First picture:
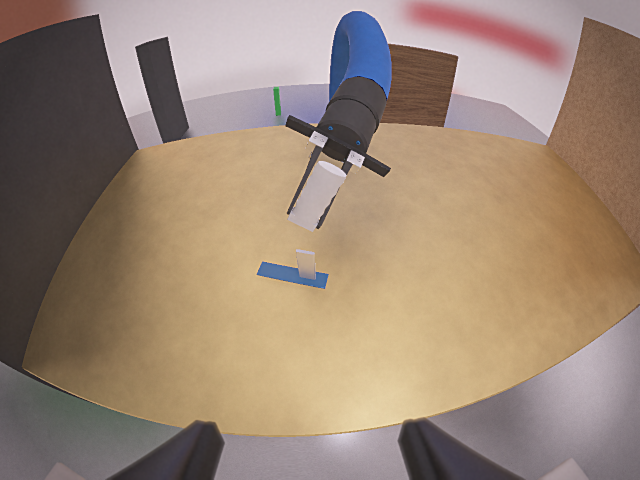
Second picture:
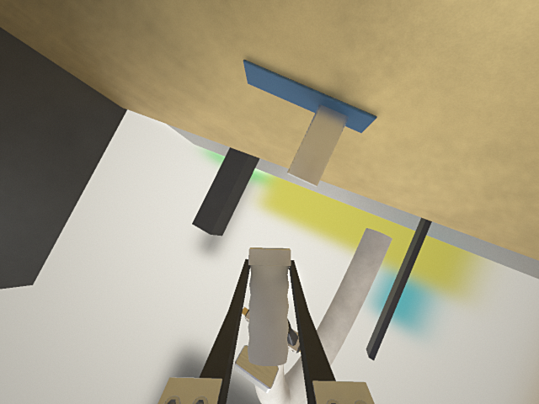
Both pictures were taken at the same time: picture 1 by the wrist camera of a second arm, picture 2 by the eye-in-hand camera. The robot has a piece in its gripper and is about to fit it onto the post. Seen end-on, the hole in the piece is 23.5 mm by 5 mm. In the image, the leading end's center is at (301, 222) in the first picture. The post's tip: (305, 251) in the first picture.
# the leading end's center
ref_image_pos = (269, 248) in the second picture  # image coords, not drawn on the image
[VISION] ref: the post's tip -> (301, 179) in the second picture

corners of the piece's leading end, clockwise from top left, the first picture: (290, 213), (315, 225), (312, 232), (286, 219)
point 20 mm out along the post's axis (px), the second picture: (289, 206)
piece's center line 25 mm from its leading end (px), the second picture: (269, 286)
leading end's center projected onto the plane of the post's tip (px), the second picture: (301, 181)
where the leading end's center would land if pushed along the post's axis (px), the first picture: (304, 255)

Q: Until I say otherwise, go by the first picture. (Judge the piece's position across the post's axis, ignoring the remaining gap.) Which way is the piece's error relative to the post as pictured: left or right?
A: Left

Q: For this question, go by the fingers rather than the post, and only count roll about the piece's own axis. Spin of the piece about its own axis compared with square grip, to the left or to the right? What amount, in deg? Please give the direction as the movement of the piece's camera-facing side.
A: 0 degrees

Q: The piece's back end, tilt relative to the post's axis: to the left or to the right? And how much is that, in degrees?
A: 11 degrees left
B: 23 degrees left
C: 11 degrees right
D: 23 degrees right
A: D

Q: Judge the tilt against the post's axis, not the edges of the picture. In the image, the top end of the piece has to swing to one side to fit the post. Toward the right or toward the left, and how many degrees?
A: Toward the left, 23°

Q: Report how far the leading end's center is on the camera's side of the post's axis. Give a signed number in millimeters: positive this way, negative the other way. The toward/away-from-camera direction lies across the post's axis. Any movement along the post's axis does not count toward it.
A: +4.7

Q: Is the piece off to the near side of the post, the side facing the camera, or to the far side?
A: near

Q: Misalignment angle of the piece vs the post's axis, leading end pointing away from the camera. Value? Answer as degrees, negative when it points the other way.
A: +8

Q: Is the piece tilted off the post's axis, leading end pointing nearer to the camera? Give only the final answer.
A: no

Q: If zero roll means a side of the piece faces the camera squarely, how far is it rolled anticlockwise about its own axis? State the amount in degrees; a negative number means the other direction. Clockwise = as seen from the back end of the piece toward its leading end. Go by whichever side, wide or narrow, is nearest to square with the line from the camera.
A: +5
